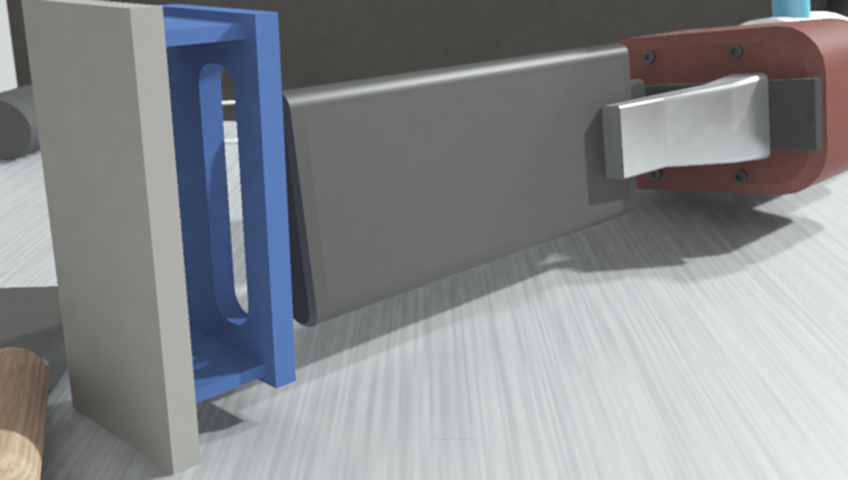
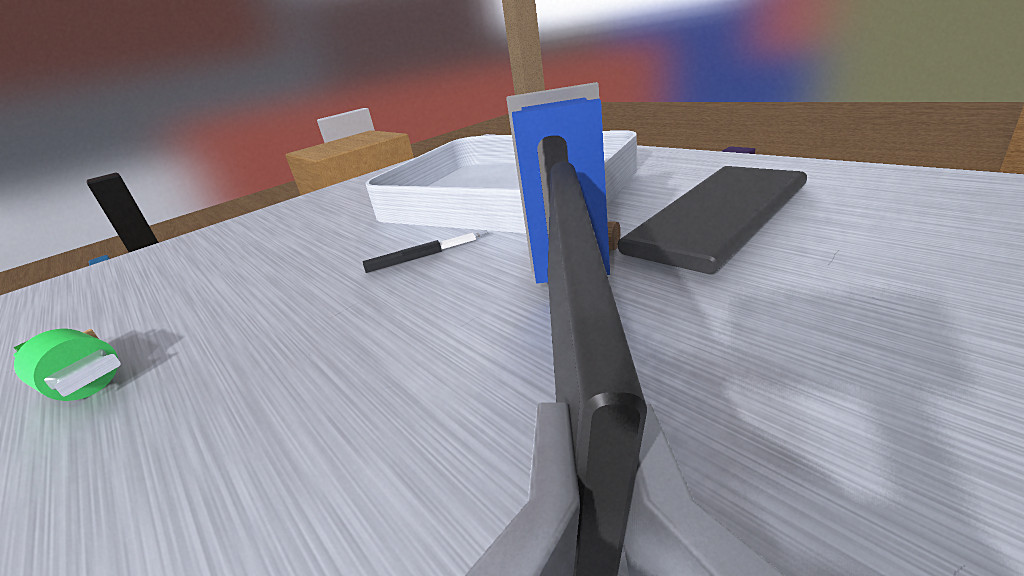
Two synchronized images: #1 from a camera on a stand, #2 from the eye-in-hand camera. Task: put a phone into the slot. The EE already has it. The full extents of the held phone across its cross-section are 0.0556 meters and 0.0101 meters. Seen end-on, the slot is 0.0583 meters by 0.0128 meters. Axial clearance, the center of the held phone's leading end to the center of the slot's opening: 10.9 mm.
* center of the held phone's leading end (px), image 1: (286, 213)
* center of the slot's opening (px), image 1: (244, 193)
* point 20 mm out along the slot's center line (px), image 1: (314, 177)
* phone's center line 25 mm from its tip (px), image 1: (366, 193)
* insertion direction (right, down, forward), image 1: [-0.70, 0.22, -0.68]
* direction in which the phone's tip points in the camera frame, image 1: [-0.70, 0.22, -0.68]
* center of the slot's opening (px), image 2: (558, 201)
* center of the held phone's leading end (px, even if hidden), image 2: (560, 224)
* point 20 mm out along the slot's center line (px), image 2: (560, 217)
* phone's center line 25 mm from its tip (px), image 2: (564, 249)
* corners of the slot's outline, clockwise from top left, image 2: (535, 138), (566, 133), (577, 257), (550, 260)
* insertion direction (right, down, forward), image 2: [0.03, -0.50, 0.87]
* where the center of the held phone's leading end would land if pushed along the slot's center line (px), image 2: (558, 215)
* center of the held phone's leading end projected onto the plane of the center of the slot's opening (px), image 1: (247, 223)
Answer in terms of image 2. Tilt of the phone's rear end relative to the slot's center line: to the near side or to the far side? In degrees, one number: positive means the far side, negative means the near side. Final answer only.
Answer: 0.0
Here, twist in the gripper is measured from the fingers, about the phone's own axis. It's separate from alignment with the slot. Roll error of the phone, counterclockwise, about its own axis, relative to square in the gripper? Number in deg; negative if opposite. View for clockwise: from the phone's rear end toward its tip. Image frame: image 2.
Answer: 0.0
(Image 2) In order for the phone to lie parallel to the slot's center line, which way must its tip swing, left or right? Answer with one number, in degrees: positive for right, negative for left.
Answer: -0.4
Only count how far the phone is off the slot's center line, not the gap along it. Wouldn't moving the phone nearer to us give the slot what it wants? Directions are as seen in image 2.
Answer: Yes
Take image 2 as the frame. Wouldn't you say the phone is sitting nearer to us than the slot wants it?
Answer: No
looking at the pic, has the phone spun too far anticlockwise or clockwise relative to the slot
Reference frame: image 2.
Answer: clockwise
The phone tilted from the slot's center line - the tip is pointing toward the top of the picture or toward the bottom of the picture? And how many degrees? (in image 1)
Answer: 0.1° up
